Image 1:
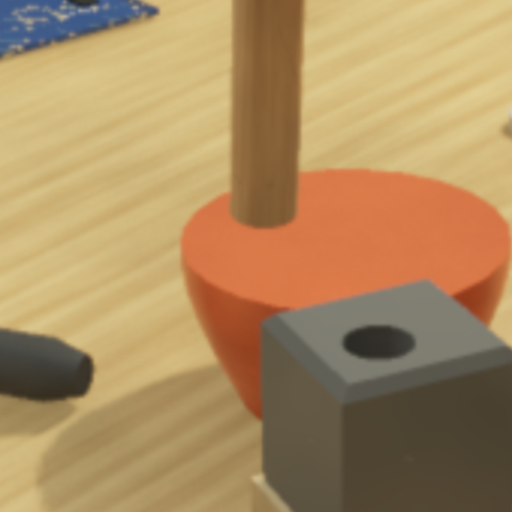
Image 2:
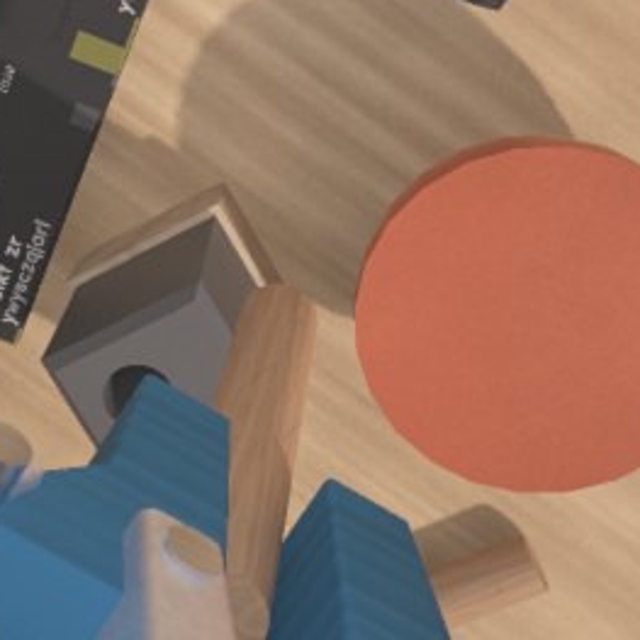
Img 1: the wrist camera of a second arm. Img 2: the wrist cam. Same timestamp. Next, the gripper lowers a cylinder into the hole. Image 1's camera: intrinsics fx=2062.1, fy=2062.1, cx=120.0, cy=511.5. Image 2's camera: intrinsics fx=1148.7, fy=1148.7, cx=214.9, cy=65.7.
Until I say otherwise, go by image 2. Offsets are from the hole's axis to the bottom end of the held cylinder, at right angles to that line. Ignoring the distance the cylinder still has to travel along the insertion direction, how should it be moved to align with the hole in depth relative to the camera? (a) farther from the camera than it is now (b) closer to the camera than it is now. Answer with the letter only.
a
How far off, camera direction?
21.2 mm too close to the camera.
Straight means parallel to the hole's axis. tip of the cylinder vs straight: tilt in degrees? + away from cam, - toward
-3°
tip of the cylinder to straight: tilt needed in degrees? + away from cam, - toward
+3°
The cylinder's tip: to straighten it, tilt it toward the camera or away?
Away, by 3°.
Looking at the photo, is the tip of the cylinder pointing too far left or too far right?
It's pointing too far right.
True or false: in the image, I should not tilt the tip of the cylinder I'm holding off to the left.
False
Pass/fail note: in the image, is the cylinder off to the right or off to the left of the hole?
Off to the right
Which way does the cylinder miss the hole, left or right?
right
